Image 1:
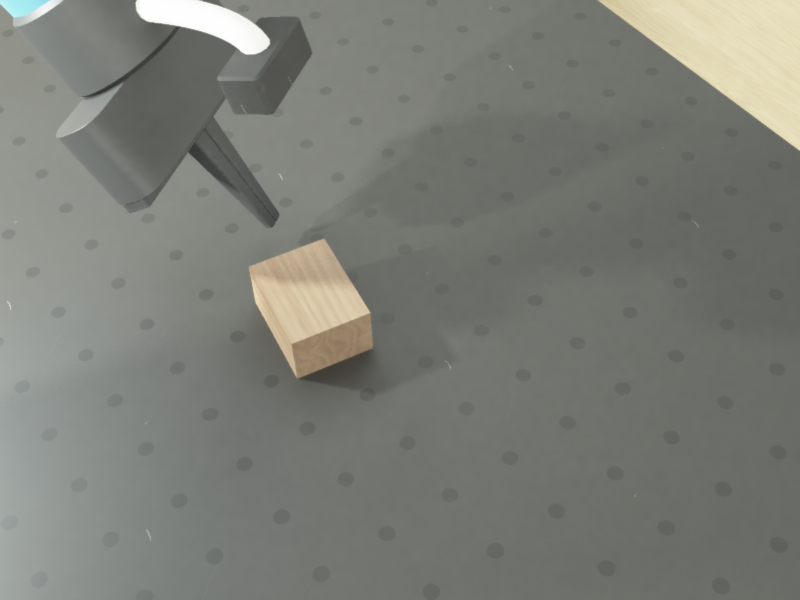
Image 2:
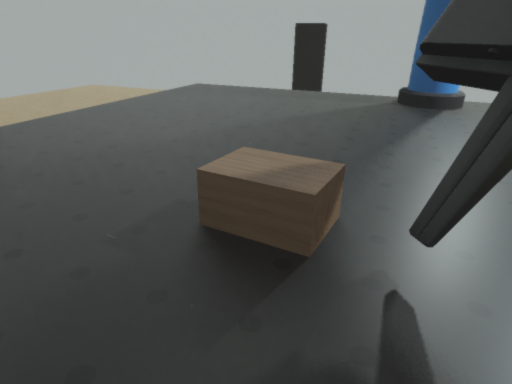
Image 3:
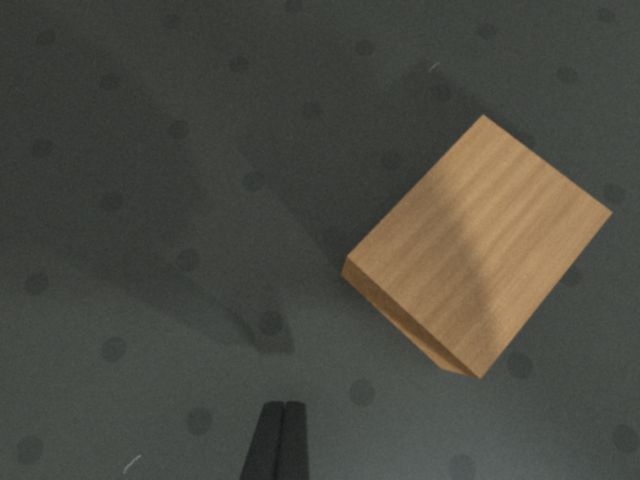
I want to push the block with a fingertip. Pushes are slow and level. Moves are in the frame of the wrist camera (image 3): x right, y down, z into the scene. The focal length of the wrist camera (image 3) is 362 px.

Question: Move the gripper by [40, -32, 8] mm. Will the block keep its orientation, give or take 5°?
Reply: Yes

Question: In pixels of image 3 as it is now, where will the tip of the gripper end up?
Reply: [417, 290]

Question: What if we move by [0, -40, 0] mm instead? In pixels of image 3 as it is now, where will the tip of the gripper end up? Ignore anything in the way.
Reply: [285, 267]
